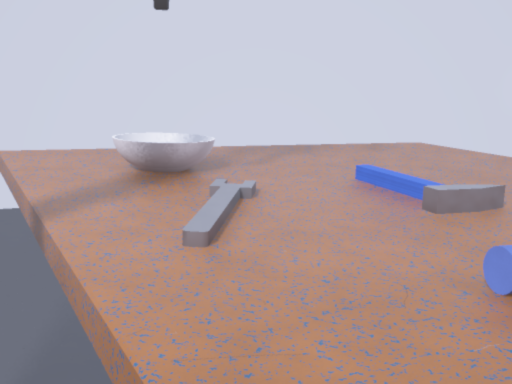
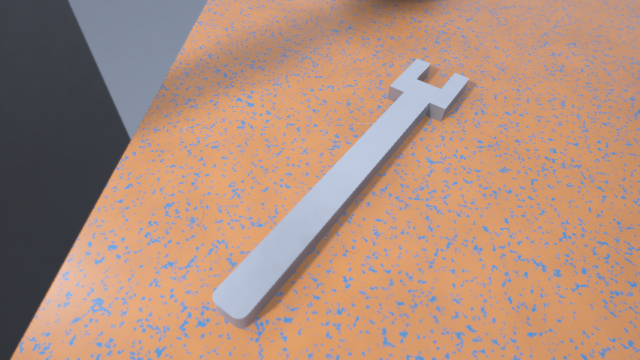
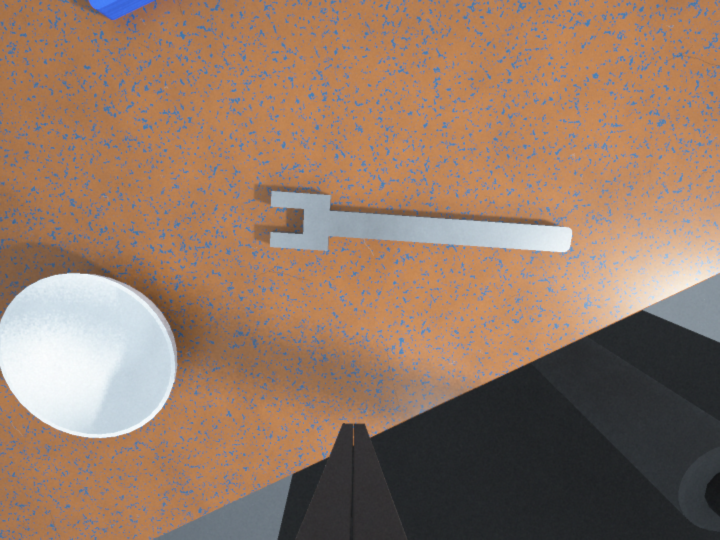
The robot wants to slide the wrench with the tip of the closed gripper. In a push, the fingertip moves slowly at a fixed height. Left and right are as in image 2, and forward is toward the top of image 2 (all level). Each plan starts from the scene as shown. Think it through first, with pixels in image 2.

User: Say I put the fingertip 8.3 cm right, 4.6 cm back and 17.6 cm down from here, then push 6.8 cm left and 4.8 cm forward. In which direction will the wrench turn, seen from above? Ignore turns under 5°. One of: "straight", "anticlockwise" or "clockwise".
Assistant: Center of mass: [371, 152]
Path: [442, 132] to [338, 86]
Looking along the push, its line passes 4.6 cm right of the center of mass.
Pushing on the right turns it counterclockwise.
Answer: anticlockwise

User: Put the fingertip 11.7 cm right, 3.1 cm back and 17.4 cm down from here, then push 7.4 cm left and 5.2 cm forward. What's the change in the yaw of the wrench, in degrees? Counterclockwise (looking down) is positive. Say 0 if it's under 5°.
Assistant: Center of mass: [371, 152]
Path: [487, 116] to [374, 70]
Looking along the push, its line passes 7.9 cm right of the center of mass.
Pushing on the right turns it counterclockwise.
Answer: 28

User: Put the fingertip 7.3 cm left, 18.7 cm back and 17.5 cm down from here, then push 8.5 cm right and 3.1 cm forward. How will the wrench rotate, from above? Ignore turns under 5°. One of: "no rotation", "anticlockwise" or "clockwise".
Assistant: Center of mass: [371, 152]
Path: [144, 347] to [343, 282]
Looking along the push, its line passes 7.6 cm right of the center of mass.
Pushing on the right turns it counterclockwise.
Answer: anticlockwise

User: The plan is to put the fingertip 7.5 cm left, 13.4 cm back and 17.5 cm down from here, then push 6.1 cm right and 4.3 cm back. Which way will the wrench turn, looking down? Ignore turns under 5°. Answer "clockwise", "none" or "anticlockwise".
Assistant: Center of mass: [371, 152]
Path: [170, 239] to [285, 324]
Looking along the push, its line passes 11.6 cm right of the center of mass.
Pushing on the right turns it counterclockwise.
Answer: anticlockwise
